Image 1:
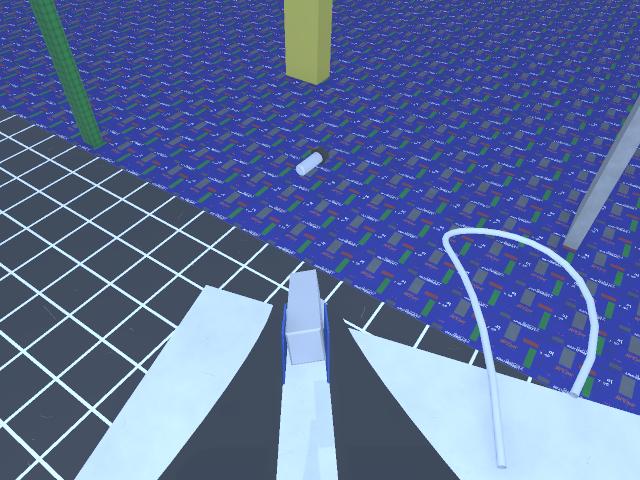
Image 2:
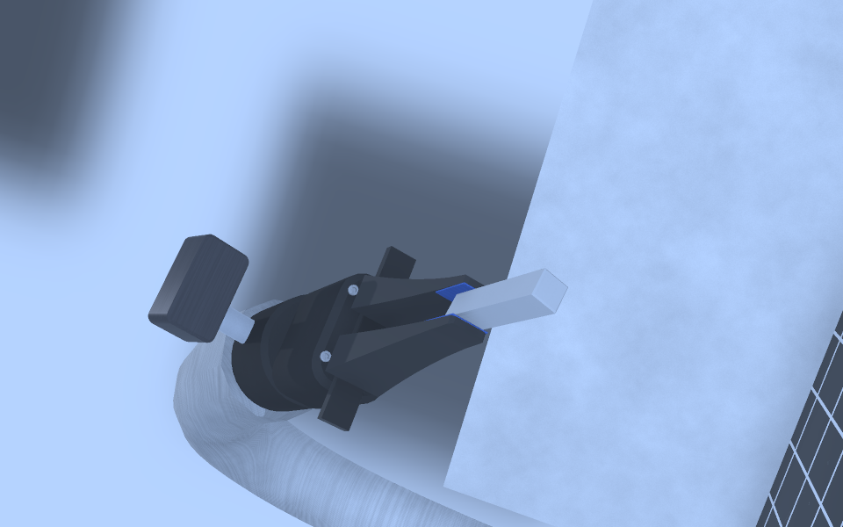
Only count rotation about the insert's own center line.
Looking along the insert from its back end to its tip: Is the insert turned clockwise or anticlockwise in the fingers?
Anticlockwise
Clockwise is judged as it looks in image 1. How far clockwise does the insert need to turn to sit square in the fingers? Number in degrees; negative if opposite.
9
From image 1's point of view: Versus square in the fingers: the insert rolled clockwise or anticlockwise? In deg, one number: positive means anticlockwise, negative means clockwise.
9
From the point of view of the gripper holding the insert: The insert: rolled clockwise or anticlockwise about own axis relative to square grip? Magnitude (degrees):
9° anticlockwise
